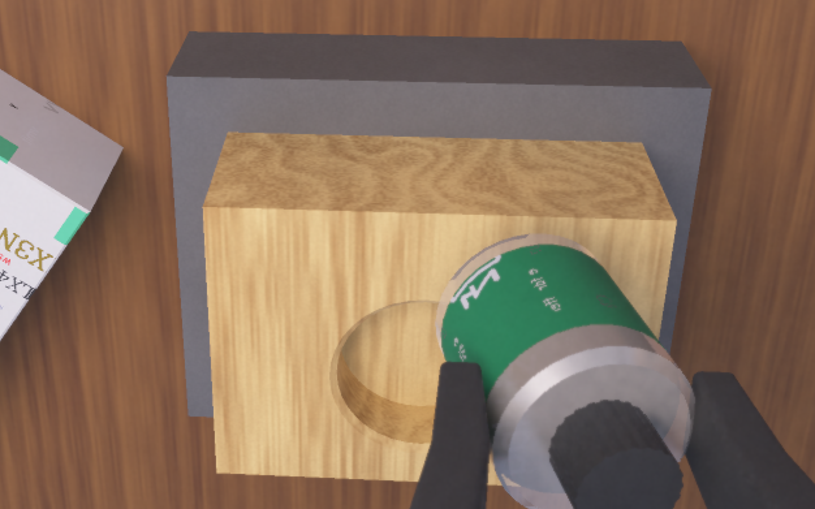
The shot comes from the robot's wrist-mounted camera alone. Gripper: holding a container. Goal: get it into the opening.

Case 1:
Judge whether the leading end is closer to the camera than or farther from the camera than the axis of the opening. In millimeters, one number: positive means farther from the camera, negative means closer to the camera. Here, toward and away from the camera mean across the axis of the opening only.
-28.5

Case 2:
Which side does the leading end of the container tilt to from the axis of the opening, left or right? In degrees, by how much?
13 degrees left

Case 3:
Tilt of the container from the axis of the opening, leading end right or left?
Left

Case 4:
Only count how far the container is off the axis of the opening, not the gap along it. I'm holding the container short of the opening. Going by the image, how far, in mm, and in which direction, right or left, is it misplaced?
21.3 mm, right

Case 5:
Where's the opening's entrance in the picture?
(422, 379)

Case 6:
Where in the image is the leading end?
(520, 307)

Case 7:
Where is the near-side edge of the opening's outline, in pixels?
(414, 306)

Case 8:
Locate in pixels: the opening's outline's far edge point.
(430, 447)

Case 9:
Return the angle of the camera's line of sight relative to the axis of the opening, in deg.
36

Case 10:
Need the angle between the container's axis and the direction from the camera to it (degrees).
37

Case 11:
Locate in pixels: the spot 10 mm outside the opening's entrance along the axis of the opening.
(423, 407)

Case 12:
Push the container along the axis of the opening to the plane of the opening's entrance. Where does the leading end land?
(512, 261)

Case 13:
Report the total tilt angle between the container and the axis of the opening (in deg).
13
